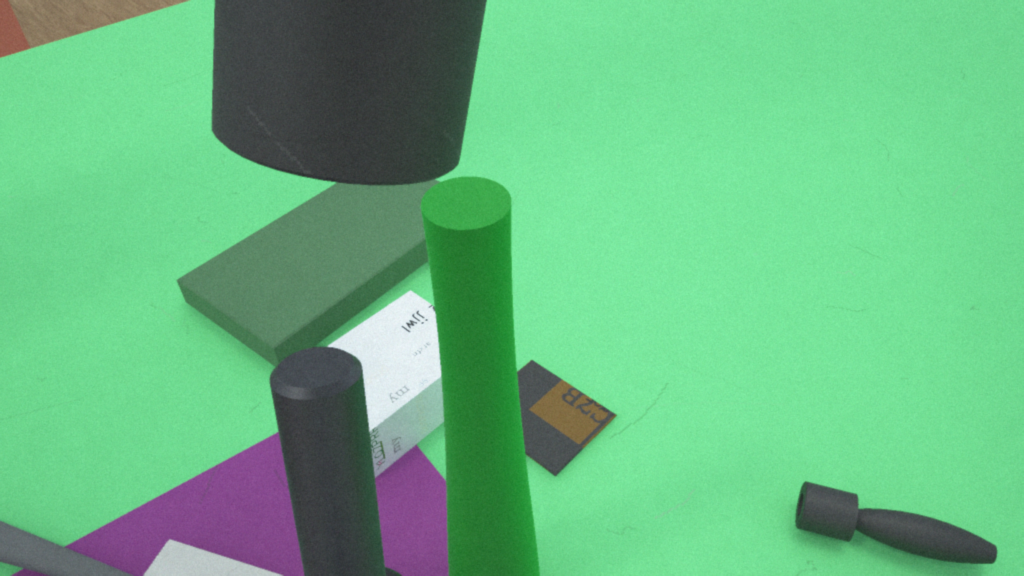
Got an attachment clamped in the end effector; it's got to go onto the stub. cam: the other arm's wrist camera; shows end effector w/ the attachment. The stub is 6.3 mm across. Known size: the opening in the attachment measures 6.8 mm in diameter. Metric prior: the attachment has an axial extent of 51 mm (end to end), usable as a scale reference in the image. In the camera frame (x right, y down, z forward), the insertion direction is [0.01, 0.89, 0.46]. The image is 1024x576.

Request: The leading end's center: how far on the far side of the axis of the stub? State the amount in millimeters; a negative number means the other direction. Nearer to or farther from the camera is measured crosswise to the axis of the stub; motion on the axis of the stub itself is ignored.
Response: -2.5

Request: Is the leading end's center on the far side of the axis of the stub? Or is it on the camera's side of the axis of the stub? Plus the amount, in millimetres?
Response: 2.5 mm to the camera's side

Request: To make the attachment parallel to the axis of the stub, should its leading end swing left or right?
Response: right

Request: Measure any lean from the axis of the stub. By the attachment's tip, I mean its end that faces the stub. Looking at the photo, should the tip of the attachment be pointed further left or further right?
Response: It should be pointed further right.

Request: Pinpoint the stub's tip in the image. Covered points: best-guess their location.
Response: (315,366)

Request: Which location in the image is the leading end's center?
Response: (340,143)

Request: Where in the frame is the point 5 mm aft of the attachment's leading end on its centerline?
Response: (348,56)

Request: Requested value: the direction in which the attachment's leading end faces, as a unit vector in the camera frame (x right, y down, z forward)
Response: [-0.19, 0.88, 0.43]

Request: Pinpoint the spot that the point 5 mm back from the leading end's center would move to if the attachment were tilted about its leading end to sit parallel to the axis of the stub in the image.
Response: (330,54)

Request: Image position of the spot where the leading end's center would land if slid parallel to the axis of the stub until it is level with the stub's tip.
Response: (366,379)
